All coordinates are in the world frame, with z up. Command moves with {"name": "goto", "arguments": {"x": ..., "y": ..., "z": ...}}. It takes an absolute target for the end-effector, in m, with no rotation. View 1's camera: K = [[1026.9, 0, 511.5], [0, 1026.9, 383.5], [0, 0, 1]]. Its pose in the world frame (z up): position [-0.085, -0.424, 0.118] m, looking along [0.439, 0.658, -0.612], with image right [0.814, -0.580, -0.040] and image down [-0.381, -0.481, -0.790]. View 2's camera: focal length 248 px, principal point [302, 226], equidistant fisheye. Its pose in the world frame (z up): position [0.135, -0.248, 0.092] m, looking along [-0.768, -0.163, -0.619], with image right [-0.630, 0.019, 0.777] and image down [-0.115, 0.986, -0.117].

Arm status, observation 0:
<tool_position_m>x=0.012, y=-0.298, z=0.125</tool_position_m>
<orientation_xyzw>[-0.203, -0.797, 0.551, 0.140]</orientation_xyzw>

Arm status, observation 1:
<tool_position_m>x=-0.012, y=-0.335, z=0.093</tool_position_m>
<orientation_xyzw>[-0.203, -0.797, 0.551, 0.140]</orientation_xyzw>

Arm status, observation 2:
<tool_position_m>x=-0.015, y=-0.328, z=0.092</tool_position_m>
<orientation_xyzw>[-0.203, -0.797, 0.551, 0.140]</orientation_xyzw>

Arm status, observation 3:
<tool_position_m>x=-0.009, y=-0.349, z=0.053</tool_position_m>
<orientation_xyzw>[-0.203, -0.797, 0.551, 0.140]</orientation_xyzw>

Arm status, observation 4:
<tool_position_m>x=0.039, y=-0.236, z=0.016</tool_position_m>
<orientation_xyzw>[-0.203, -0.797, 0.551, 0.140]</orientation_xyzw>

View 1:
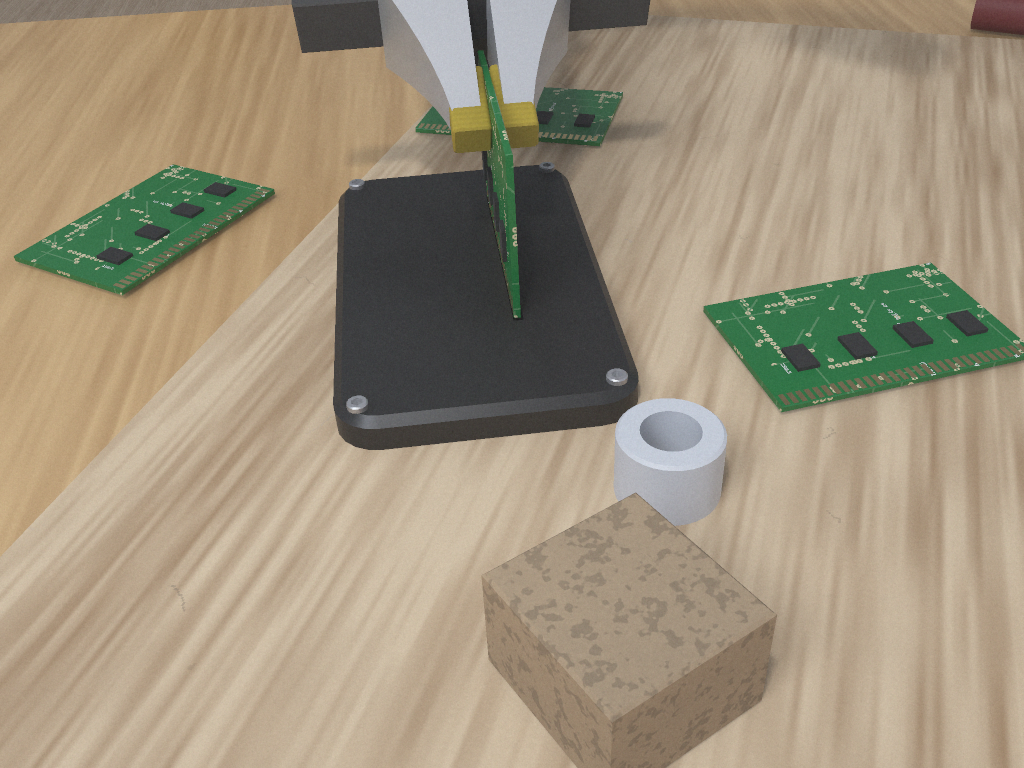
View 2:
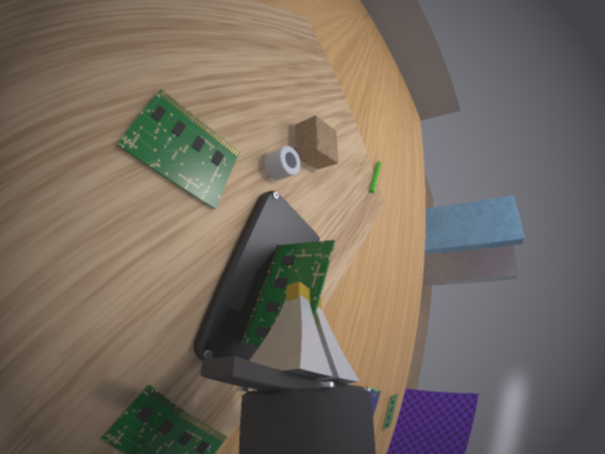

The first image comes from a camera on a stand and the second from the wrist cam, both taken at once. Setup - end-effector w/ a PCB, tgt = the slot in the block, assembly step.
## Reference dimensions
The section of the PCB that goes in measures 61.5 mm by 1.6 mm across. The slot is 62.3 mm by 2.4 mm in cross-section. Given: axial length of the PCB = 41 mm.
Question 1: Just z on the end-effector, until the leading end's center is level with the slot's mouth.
{"name": "goto", "arguments": {"x": 0.039, "y": -0.236, "z": 0.016}}

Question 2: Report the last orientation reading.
[-0.203, -0.797, 0.551, 0.140]
